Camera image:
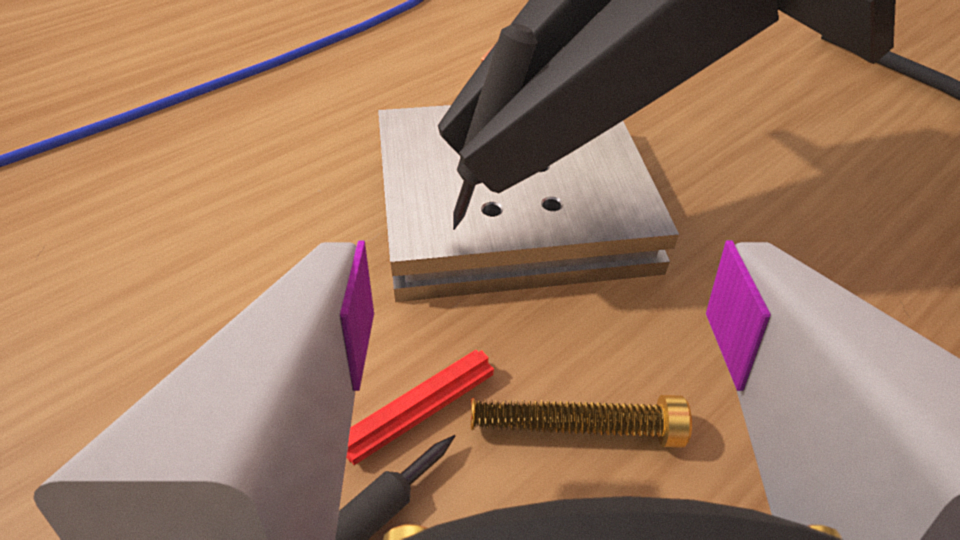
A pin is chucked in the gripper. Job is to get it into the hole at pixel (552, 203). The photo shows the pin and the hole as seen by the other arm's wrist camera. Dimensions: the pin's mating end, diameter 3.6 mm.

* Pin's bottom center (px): (453, 229)
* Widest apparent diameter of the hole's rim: 19 px
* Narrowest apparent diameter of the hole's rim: 13 px
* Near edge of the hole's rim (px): (552, 210)
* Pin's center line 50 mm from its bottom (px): (511, 58)
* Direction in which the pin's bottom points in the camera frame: [-0.30, 0.78, 0.56]
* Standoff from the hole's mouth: 2.8 mm
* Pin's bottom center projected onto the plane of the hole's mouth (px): (453, 237)
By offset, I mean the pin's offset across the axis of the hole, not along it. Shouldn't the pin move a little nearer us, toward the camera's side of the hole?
No
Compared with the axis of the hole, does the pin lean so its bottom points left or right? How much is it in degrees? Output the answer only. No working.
Left, 15 deg
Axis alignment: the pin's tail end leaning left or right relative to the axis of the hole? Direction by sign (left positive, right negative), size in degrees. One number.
-15
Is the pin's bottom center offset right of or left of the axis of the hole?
Left
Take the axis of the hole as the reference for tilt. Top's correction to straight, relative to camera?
13° toward the camera.
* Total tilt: 20 deg
